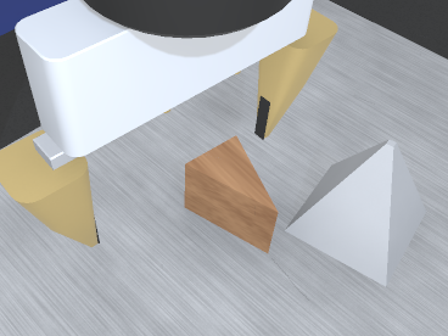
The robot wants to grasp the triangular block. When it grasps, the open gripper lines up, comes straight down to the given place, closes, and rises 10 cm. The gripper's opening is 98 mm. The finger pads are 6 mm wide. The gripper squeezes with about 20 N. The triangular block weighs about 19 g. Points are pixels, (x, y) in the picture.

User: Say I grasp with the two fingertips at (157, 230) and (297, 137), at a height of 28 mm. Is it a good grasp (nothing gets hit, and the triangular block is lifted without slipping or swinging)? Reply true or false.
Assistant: true
